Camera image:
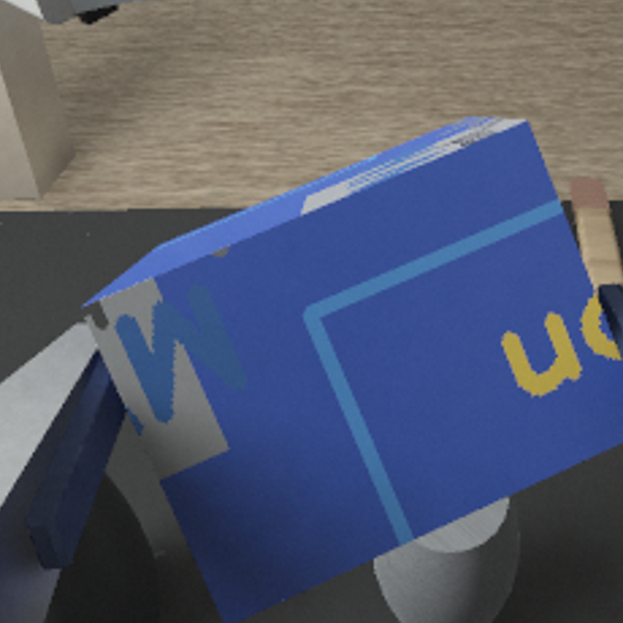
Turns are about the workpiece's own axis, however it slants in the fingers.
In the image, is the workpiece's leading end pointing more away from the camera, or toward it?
away
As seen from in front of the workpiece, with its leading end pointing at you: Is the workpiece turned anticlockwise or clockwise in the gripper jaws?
clockwise
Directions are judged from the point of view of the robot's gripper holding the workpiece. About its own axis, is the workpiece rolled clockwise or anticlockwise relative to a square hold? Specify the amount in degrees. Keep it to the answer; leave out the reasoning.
19.0° anticlockwise
